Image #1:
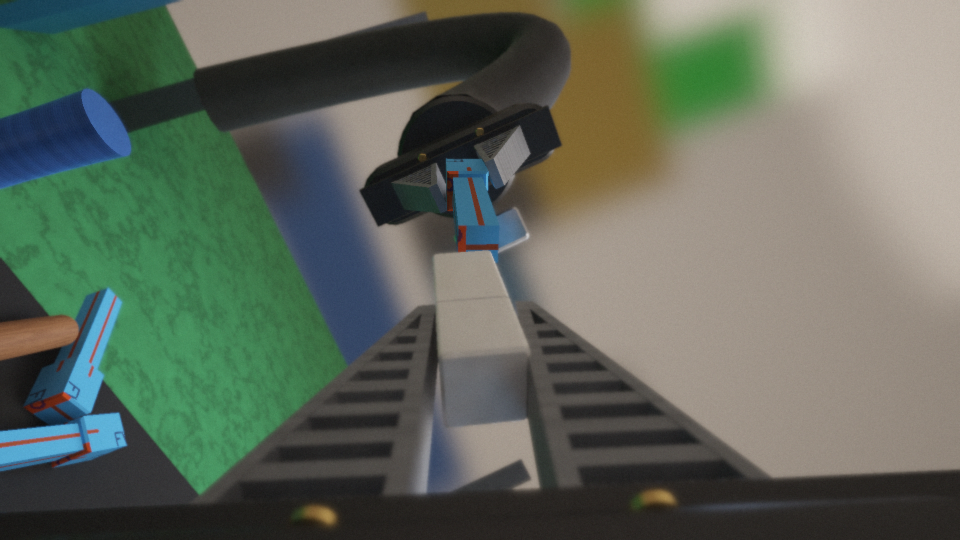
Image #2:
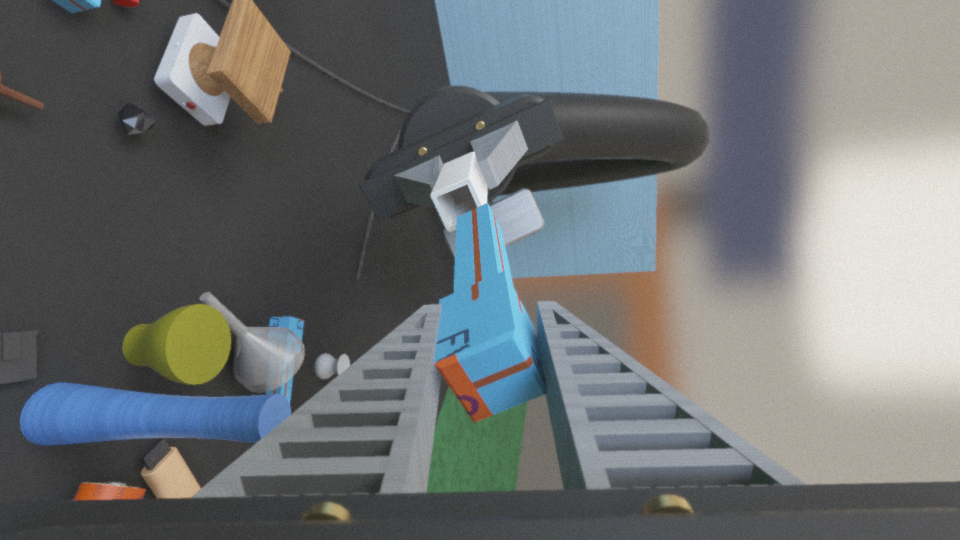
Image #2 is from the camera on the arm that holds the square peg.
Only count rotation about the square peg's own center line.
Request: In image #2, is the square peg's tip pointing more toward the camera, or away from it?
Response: away
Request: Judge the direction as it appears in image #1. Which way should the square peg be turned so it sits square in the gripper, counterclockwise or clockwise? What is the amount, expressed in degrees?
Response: 24° counterclockwise
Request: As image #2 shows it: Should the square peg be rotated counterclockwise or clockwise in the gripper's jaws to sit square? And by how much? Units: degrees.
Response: 24° clockwise
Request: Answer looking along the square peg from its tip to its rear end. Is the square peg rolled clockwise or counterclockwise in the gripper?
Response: clockwise
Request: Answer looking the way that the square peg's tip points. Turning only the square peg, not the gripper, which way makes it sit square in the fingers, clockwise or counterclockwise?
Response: clockwise
